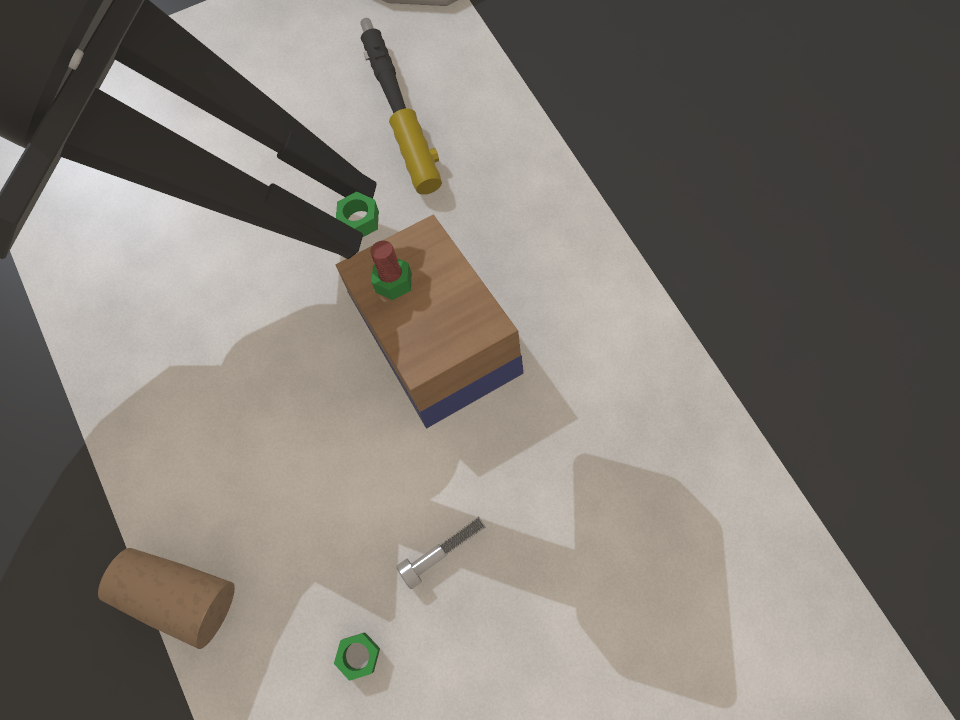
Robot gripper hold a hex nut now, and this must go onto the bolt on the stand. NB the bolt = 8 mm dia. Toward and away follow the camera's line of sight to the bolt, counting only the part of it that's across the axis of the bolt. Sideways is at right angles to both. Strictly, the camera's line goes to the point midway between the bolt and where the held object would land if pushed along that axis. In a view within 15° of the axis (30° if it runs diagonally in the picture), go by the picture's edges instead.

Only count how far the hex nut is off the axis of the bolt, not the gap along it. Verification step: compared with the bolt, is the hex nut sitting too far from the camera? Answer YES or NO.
YES
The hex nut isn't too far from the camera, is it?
Yes, it is.
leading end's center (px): (359,221)
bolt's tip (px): (381,249)
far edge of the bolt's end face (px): (378,241)
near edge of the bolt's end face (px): (384,257)
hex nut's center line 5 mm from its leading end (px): (356,213)
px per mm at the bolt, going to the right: 3.0
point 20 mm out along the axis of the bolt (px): (367,209)
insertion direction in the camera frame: [0.10, 0.48, 0.87]
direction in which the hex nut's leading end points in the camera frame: [0.07, 0.40, 0.91]
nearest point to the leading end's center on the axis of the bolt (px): (380,245)
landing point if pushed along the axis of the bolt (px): (361,225)
